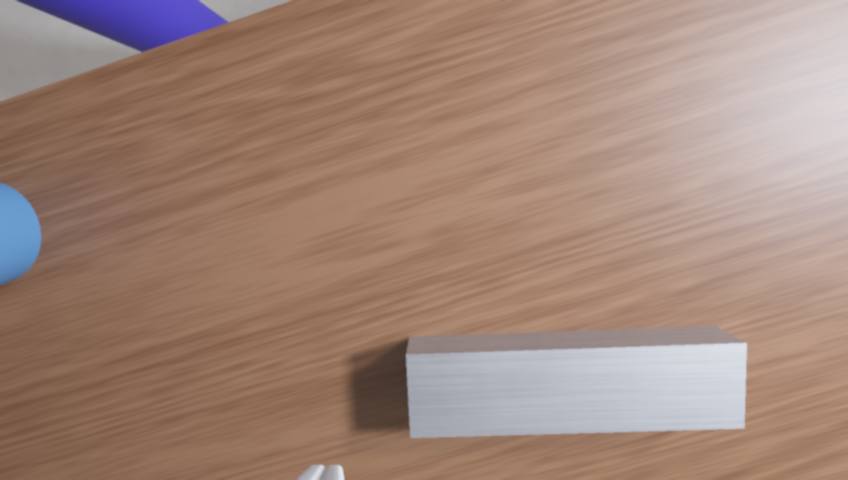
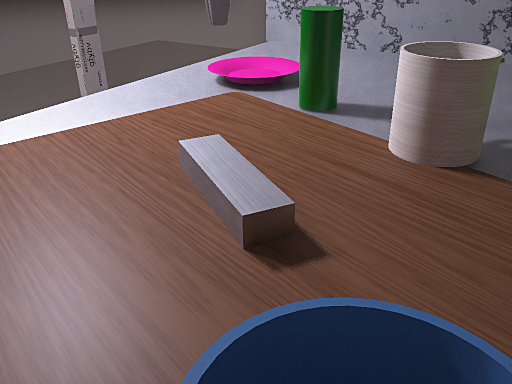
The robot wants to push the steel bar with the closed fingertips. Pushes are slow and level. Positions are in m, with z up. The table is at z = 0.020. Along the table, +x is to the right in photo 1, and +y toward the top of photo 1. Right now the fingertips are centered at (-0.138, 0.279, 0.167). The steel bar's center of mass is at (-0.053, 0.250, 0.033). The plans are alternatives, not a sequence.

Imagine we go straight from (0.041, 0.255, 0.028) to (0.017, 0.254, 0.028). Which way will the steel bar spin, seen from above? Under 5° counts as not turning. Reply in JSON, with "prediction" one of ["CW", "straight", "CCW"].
{"prediction": "straight"}

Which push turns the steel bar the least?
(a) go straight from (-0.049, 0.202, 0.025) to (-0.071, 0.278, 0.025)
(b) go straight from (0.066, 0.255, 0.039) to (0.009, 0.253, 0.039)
(b)

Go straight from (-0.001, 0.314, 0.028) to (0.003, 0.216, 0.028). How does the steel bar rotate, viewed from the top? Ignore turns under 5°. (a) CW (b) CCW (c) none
a

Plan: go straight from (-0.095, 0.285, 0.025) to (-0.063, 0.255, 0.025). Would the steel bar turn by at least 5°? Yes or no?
Yes

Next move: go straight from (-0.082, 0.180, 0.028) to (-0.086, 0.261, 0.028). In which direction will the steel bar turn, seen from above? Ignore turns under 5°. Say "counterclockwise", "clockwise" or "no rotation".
clockwise

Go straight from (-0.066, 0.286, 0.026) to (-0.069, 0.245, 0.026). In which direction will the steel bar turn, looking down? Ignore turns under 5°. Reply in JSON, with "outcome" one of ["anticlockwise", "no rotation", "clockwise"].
{"outcome": "anticlockwise"}

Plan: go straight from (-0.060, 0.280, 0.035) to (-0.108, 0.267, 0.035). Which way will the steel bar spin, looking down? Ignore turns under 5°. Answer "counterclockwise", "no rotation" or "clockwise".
no rotation

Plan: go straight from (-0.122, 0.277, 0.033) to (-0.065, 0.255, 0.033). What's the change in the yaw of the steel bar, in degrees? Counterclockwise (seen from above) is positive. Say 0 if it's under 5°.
13

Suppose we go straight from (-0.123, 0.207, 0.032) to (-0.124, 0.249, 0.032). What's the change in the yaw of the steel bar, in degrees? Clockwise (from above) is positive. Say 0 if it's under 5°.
15

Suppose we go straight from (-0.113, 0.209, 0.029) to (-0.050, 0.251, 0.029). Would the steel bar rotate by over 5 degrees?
Yes

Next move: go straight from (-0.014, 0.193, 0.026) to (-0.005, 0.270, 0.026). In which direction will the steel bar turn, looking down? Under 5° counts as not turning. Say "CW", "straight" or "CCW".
CCW

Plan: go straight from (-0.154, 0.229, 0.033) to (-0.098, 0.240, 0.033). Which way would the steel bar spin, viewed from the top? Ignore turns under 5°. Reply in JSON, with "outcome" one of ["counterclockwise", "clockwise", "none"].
{"outcome": "none"}

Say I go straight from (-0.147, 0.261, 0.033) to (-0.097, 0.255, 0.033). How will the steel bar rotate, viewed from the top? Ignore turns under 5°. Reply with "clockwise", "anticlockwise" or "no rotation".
no rotation
